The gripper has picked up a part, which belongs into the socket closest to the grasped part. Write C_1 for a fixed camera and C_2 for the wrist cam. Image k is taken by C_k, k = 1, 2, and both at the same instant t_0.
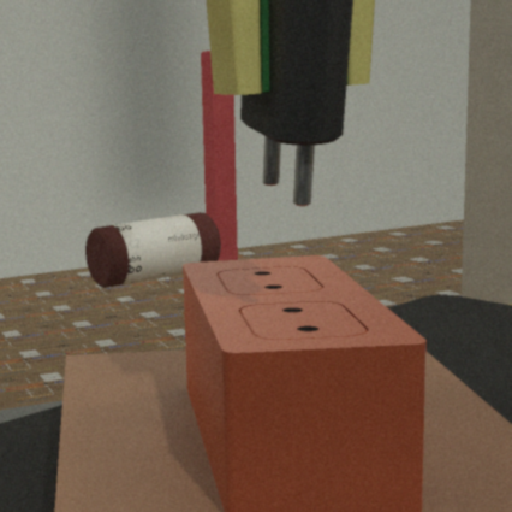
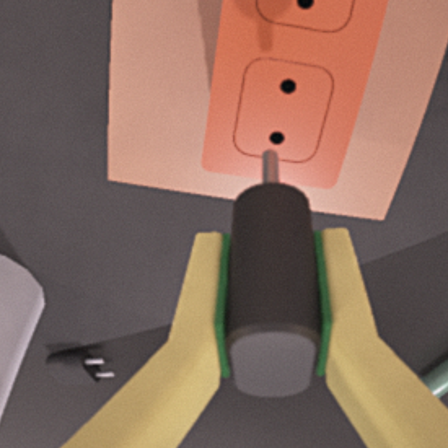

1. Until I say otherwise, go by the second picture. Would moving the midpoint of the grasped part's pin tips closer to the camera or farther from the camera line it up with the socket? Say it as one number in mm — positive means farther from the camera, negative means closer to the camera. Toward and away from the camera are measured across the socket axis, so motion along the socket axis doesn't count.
-2.3

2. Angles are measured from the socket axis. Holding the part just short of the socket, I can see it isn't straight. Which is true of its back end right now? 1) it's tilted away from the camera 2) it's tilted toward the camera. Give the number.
1

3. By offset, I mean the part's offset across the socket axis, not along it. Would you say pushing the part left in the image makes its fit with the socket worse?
Yes

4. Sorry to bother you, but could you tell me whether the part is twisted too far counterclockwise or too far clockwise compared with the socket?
Counterclockwise
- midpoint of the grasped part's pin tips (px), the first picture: (285, 193)
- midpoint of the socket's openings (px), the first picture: (300, 319)
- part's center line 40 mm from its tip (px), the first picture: (294, 34)
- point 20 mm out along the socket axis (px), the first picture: (299, 246)
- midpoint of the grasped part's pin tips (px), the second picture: (270, 181)
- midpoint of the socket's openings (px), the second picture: (282, 113)
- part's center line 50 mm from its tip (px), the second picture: (272, 354)
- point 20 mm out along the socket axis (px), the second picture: (285, 144)
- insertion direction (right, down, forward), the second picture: [0.11, -0.54, 0.84]
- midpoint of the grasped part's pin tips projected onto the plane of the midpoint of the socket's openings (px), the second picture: (268, 120)
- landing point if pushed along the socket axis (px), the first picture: (287, 323)
